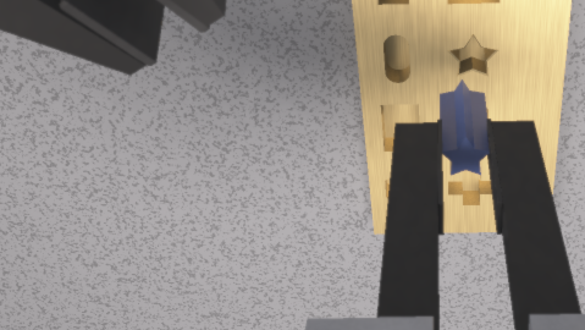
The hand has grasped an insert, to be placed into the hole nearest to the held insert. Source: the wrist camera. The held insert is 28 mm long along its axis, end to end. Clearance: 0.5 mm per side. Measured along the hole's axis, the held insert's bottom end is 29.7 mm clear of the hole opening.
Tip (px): (462, 99)
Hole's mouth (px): (473, 57)
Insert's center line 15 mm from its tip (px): (464, 129)
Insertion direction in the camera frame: [0.00, -0.59, 0.81]
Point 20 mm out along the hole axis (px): (476, 90)
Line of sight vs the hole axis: 29.5 degrees
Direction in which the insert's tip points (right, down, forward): [0.00, -0.58, 0.81]
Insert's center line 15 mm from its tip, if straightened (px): (463, 129)
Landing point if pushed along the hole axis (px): (459, 49)
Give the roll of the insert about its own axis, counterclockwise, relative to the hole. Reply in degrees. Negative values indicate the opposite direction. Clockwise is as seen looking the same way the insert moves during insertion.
0.0
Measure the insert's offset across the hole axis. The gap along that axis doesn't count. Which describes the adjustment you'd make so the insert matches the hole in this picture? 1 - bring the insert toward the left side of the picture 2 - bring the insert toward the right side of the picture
2
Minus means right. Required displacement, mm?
-4.3 mm
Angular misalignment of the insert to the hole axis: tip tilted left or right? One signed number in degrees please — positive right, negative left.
0.0
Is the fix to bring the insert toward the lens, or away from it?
Away from the lens, 3.5 mm.
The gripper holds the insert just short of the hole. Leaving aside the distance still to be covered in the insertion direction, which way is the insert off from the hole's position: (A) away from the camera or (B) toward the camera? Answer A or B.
B
